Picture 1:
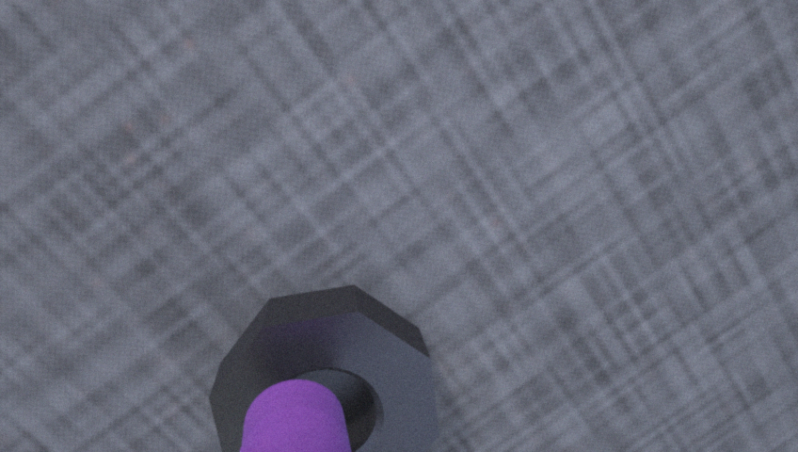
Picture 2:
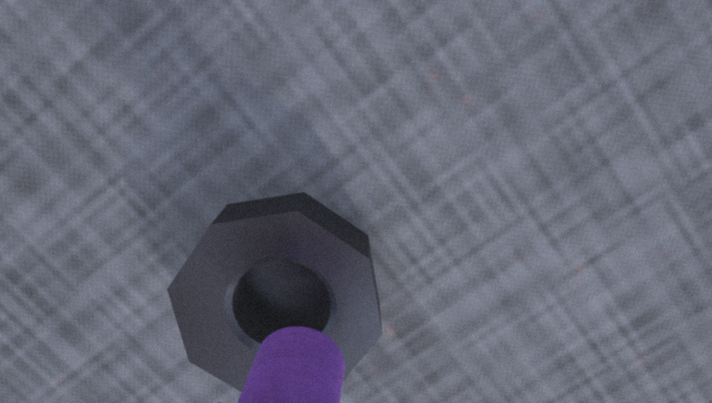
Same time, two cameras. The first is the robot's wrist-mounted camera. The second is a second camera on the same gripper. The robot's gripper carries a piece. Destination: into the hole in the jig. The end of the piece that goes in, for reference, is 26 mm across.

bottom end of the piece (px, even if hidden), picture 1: (294, 422)
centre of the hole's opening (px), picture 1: (323, 421)
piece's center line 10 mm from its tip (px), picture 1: (295, 444)
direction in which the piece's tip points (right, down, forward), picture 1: [-0.20, -0.21, 0.96]
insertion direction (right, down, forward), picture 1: [-0.13, -0.27, 0.95]
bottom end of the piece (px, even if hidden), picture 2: (301, 360)
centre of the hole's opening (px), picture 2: (280, 308)
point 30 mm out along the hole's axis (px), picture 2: (263, 366)
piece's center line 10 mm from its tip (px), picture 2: (295, 384)
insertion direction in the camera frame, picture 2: [0.00, -0.29, 0.96]
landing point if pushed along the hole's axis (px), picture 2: (306, 335)
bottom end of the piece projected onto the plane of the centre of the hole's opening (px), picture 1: (296, 393)
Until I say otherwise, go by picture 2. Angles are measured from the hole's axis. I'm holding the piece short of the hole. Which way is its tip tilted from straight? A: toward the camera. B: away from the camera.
A
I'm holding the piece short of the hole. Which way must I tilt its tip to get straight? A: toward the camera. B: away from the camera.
B
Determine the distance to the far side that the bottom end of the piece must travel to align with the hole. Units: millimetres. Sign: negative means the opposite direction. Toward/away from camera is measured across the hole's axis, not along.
-7.4
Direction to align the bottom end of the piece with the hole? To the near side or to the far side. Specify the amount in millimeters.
near side, 7.4 mm
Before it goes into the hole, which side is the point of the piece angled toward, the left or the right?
It's angled toward the right.
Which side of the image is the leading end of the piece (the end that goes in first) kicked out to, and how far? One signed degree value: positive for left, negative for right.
-3°
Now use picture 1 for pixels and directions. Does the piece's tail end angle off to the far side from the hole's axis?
no
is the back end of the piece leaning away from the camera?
no
